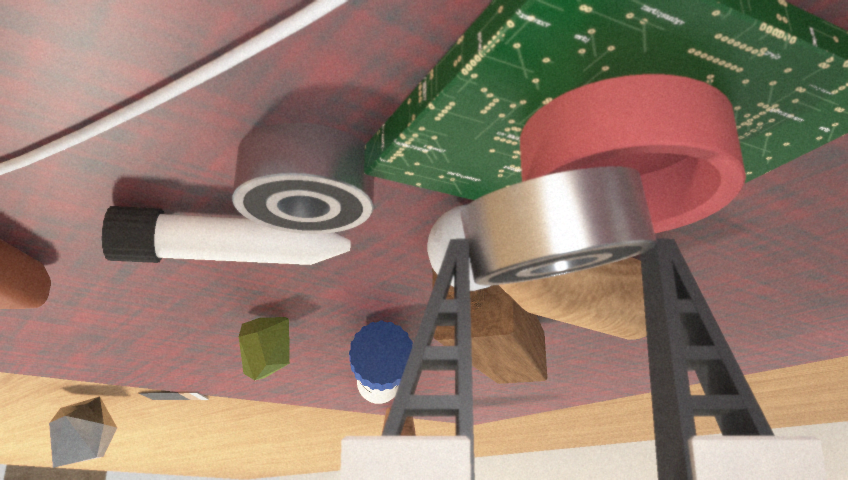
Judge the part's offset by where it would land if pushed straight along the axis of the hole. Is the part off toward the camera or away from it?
toward

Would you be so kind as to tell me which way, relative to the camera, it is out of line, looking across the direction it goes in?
Toward the camera

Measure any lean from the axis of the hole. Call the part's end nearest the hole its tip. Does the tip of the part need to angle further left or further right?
Further right

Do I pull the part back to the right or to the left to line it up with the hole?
right

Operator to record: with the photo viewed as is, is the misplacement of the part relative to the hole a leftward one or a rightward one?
Leftward

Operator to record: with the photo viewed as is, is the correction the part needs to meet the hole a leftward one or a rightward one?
Rightward

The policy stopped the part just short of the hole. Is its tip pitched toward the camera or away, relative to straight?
Its tip is pitched toward the camera.
